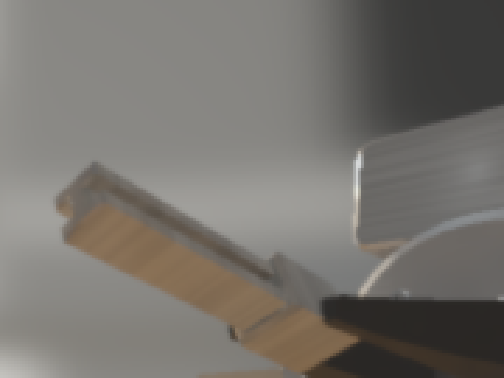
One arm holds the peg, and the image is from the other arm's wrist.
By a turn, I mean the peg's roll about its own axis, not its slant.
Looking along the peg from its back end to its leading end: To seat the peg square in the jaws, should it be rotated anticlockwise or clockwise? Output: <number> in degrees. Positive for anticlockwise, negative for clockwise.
26.0
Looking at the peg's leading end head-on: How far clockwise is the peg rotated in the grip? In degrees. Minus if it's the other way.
-26.0
